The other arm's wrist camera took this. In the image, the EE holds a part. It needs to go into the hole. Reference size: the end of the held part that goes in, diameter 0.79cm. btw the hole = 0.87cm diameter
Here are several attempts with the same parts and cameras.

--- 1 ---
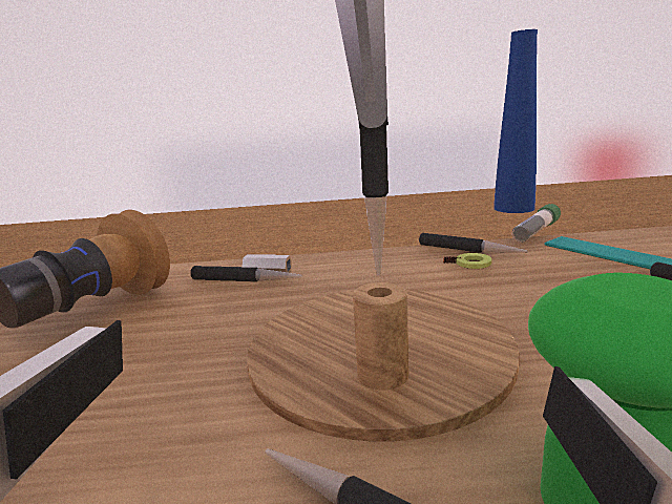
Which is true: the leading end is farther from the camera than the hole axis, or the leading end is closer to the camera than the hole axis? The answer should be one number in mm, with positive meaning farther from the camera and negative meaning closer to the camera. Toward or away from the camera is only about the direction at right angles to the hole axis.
+6

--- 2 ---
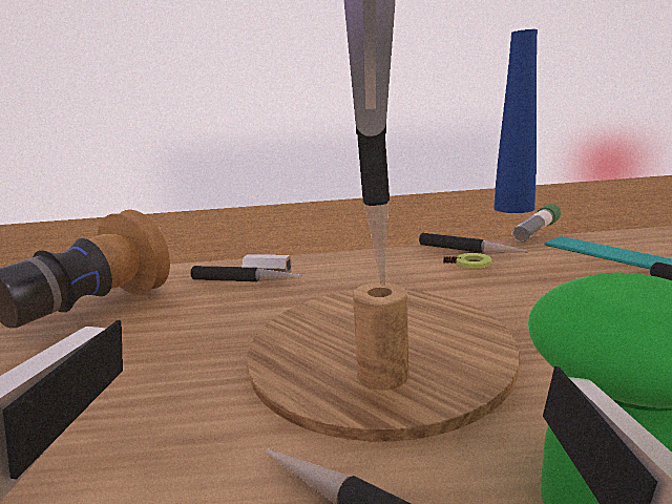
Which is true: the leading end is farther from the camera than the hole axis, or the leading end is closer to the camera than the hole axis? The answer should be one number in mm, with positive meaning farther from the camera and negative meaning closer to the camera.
+1

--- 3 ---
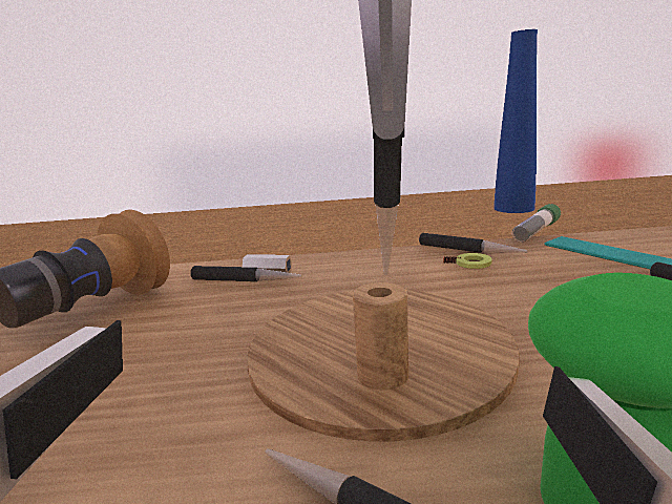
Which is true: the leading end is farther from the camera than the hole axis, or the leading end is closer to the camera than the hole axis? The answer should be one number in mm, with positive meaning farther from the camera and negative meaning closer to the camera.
+12
